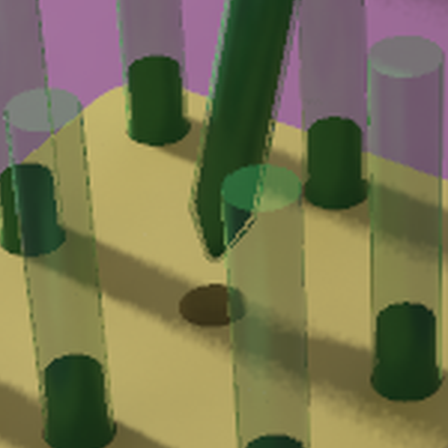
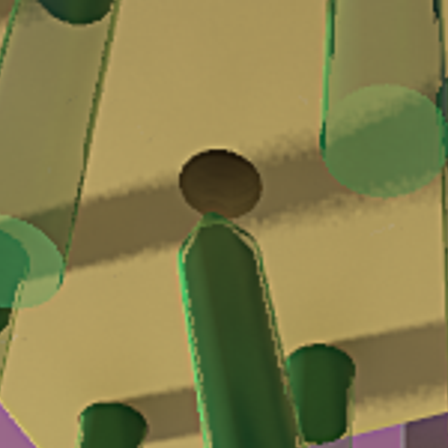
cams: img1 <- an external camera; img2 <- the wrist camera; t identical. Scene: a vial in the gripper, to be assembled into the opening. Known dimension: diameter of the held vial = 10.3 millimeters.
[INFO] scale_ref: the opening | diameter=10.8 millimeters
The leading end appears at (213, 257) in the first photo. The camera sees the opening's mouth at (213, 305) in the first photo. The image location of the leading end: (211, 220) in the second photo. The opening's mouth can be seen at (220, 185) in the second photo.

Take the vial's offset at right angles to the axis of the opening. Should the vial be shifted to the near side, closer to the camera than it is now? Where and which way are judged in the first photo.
Yes
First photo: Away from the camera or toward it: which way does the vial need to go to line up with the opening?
toward
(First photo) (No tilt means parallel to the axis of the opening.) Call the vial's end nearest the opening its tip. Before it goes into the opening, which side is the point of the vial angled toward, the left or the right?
It's angled toward the left.
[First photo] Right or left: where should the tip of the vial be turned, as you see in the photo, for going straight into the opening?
right
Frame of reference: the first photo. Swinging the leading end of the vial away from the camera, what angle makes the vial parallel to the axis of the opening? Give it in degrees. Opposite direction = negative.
-6
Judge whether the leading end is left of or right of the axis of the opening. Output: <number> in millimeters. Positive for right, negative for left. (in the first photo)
0.5
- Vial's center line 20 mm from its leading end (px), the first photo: (233, 154)
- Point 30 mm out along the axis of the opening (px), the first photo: (202, 140)
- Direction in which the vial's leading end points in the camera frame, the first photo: [-0.16, 0.60, 0.78]
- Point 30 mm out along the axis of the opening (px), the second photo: (202, 344)
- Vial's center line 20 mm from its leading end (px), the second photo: (229, 312)
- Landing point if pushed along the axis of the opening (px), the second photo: (216, 179)
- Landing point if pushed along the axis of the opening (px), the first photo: (216, 301)
